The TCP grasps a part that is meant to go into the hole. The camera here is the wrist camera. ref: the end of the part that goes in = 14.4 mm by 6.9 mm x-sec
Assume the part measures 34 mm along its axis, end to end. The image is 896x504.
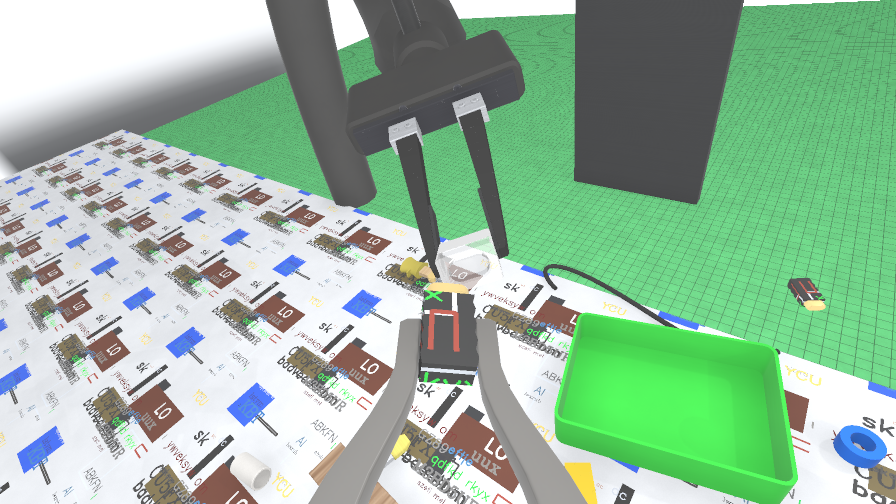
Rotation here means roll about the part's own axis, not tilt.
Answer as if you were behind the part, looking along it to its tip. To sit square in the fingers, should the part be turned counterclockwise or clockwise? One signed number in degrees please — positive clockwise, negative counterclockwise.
-7.2

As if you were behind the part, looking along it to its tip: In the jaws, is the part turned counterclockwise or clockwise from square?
clockwise

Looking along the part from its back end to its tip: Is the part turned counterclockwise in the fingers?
no
